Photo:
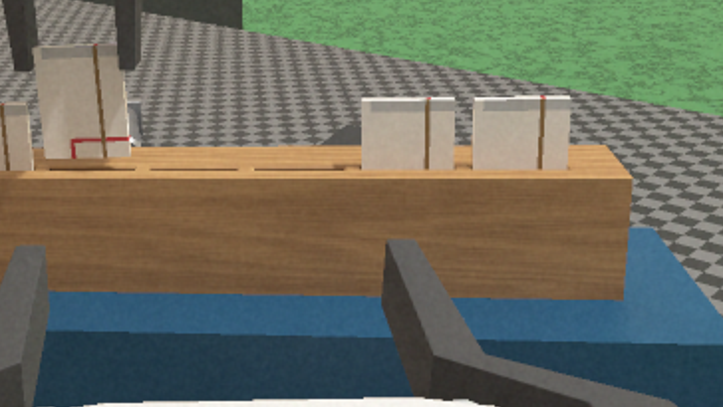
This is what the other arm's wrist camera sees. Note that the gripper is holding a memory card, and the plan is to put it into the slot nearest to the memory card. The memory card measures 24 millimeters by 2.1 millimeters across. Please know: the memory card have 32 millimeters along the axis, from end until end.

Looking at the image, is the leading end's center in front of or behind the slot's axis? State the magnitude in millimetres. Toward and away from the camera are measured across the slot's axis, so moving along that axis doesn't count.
in front, 1.0 mm
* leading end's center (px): [88, 157]
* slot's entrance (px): [91, 168]
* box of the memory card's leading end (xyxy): [45, 154, 131, 159]
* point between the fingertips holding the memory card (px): [78, 66]
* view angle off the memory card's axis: 71 degrees
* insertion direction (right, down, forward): [0.05, 0.96, 0.28]
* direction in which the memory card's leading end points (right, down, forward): [0.07, 0.96, 0.27]
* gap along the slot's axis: 3.7 mm
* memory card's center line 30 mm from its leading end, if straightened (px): [79, 52]
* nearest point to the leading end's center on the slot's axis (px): [90, 155]
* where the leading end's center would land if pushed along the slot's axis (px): [89, 169]
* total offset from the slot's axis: 1.2 mm
